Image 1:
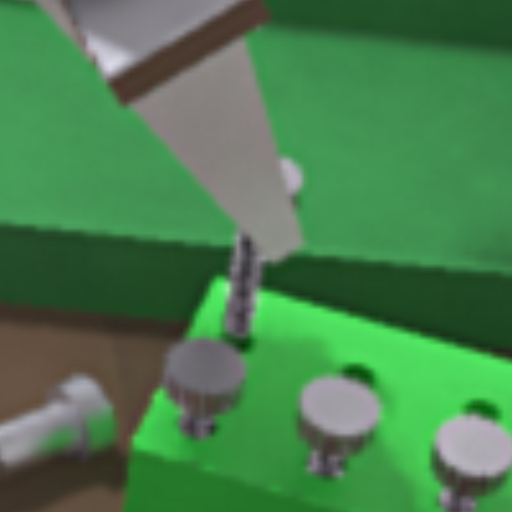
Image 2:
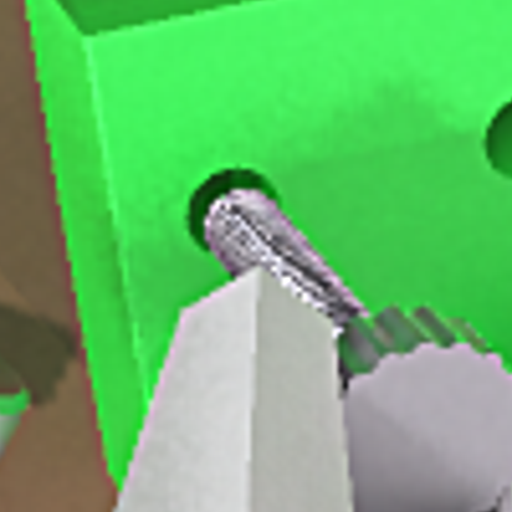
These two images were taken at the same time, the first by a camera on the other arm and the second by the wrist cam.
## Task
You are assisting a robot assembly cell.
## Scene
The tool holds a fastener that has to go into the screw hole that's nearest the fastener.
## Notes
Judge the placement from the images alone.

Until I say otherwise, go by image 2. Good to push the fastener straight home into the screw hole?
Yes. It's lined up and straight, so guide it straight in.
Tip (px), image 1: (237, 326)
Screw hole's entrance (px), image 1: (236, 340)
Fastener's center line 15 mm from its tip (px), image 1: (247, 265)
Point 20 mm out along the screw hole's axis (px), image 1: (250, 260)
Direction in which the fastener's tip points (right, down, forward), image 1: [-0.08, 0.81, 0.58]
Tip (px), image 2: (240, 223)
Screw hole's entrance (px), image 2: (232, 212)
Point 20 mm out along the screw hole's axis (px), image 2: (322, 322)
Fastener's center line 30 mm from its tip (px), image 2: (387, 403)
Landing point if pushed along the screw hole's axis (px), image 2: (227, 207)
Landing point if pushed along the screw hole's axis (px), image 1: (235, 338)
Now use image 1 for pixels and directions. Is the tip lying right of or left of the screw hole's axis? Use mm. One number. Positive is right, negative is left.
-0.2
